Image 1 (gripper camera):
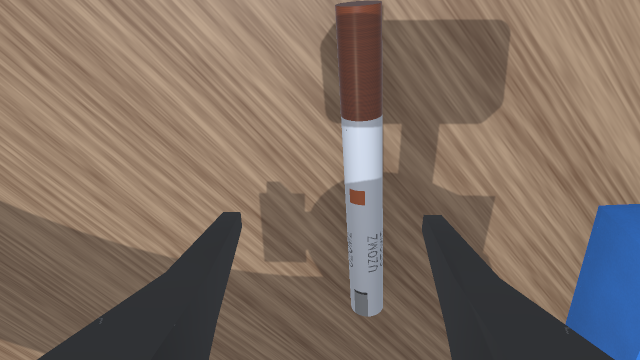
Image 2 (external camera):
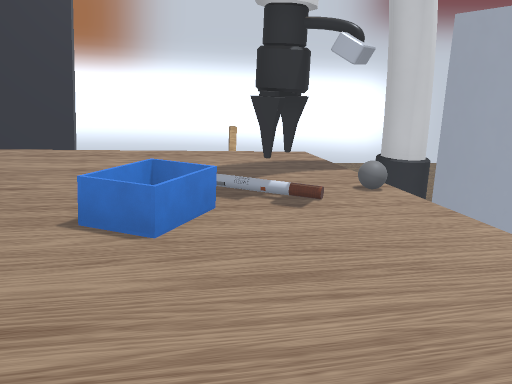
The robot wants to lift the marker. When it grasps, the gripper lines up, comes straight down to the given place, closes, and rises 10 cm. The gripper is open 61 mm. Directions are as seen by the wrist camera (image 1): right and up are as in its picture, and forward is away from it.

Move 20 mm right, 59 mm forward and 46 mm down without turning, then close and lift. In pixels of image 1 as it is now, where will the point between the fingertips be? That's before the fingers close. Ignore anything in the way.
[370, 303]

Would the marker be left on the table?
Yes.

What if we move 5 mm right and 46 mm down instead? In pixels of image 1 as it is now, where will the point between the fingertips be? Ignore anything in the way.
[347, 356]

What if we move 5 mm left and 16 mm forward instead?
[318, 216]

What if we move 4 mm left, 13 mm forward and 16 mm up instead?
[318, 172]

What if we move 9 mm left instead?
[306, 220]

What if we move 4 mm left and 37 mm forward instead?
[319, 211]
